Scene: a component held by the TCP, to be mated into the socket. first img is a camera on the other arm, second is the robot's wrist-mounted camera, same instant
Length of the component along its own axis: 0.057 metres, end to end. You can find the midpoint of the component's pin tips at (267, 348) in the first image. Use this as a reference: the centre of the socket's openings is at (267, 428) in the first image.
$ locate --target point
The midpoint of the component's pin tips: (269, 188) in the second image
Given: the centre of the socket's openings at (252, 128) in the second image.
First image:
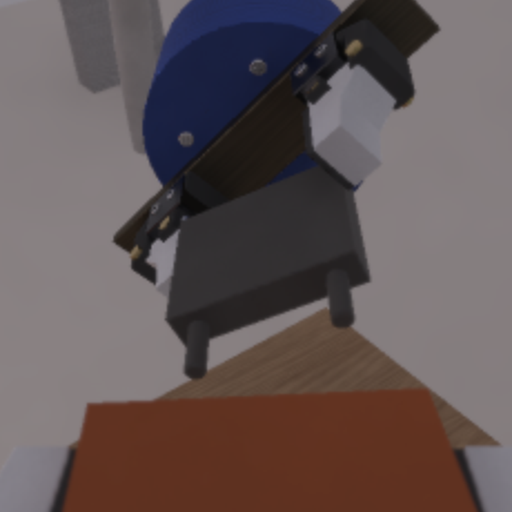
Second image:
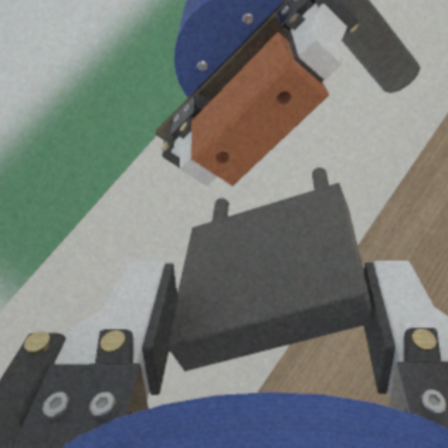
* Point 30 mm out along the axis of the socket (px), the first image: (258, 328)
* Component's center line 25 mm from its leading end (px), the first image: (266, 275)
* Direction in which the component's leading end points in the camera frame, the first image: [0.01, 0.57, -0.82]
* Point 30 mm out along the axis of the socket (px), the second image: (260, 174)
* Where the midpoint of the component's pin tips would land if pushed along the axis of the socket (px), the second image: (260, 139)
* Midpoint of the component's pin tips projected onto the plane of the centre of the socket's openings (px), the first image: (278, 453)

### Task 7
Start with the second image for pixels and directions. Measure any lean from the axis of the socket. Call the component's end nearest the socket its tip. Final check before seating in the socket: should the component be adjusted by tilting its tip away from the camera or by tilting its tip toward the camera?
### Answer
It should be adjusted by tilting its tip 4° toward the camera.

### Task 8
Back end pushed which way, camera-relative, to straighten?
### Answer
Away from the camera.

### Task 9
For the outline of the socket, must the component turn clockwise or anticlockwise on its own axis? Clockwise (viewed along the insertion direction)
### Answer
Anticlockwise

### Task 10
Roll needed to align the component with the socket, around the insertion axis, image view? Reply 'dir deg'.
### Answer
ccw 26

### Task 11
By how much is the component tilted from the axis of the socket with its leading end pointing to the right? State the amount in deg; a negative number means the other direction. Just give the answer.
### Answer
7

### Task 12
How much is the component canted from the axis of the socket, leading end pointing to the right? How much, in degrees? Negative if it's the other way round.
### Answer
7

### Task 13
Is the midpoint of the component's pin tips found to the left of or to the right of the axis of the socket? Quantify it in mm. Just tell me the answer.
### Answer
Right, 2.1 mm

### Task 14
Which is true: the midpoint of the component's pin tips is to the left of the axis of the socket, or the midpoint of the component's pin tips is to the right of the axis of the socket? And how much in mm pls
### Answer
Right, 2.1 mm

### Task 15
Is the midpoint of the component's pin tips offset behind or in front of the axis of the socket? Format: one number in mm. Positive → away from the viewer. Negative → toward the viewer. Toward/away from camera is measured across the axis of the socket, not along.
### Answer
5.9

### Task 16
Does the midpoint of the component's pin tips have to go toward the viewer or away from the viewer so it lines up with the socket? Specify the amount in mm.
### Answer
Toward, 5.9 mm

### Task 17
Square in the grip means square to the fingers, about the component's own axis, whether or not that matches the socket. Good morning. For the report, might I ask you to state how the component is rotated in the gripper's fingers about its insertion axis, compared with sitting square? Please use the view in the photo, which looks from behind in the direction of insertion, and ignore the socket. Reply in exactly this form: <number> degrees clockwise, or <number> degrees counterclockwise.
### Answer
21 degrees counterclockwise

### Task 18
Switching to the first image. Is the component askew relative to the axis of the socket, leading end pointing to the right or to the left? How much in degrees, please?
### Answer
Left, 4°

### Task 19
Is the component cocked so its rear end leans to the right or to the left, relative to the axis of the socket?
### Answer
Right
